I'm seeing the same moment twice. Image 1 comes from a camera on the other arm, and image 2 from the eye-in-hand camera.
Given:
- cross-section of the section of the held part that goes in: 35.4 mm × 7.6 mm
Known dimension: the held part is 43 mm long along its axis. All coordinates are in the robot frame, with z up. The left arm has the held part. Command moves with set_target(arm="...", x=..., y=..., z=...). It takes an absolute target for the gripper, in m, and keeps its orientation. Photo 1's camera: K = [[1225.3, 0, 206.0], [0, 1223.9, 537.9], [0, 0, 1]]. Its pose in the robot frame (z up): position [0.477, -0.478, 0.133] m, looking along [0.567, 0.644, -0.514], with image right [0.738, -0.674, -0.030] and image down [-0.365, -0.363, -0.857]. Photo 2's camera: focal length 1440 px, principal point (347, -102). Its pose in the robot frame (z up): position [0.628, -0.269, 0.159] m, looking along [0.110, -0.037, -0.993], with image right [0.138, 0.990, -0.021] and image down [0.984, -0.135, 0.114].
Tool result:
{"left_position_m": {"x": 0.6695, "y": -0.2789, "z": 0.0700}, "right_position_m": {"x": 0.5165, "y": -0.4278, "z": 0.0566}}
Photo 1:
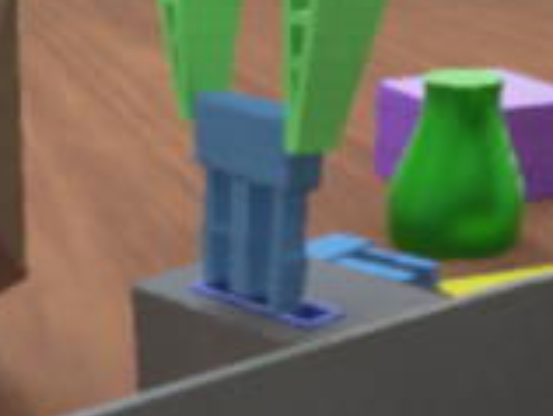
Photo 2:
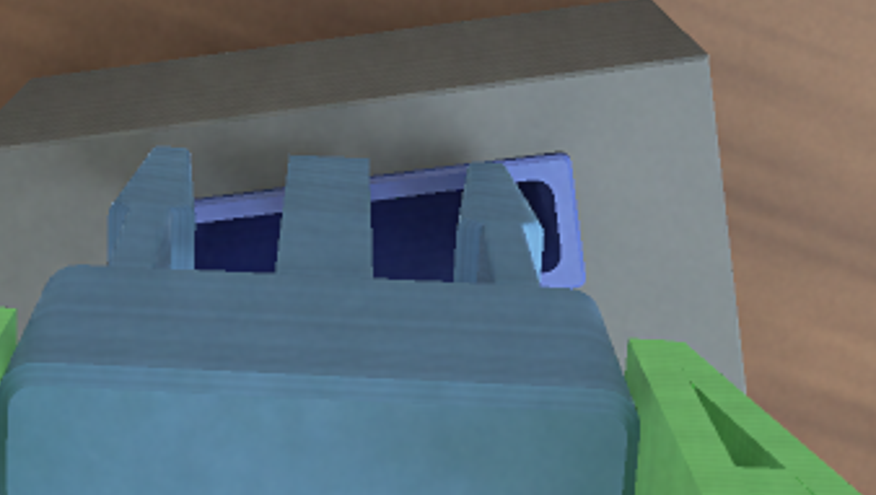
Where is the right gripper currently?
{"x": 0.5165, "y": -0.4278, "z": 0.0566}
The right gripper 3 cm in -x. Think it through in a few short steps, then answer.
Now at {"x": 0.5165, "y": -0.4278, "z": 0.0566}
Move by {"x": -0.0300, "y": 0.0000, "z": 0.0000}
x: 0.5165 - 0.0300 = 0.4865
y: -0.4278 + 0.0000 = -0.4278
z: 0.0566 + 0.0000 = 0.0566
Final answer: set_target(arm="right", x=0.4865, y=-0.4278, z=0.0566)
